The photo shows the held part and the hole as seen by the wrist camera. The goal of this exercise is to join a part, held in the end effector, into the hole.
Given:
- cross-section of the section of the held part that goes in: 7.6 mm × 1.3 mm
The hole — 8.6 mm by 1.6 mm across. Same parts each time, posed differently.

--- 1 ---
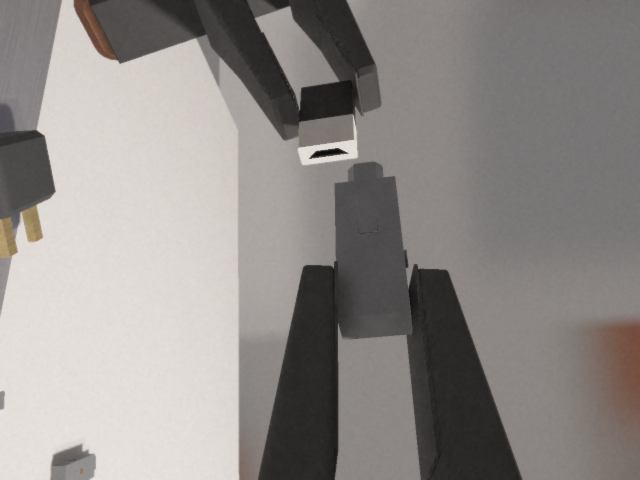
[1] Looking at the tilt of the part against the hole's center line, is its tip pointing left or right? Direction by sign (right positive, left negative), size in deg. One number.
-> 0
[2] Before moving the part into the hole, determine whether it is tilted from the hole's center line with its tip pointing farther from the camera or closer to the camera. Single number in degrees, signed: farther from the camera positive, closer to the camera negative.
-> 0
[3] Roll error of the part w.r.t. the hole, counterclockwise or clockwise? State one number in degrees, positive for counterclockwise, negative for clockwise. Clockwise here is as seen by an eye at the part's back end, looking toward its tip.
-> -1
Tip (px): [364, 164]
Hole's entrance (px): [327, 152]
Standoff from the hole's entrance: 9.3 mm

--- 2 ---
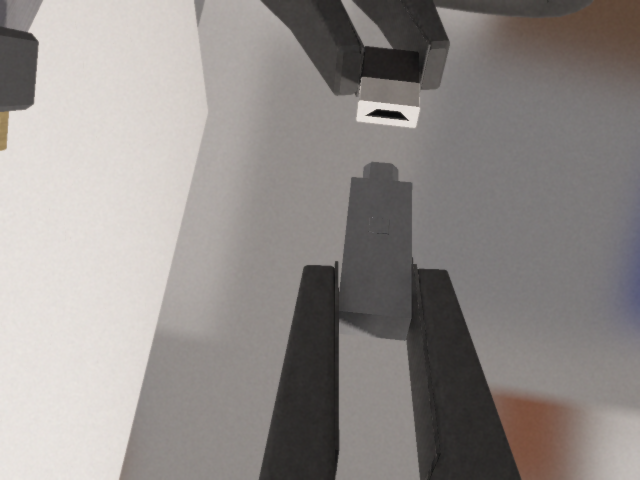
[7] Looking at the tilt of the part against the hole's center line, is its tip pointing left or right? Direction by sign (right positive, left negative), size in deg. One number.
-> 0
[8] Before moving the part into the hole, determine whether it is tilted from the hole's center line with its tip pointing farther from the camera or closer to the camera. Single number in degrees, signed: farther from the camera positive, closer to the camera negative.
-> -3
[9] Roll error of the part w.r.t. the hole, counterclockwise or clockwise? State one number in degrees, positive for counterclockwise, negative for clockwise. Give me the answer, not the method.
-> 2
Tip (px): [381, 164]
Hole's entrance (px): [387, 114]
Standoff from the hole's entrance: 9.8 mm
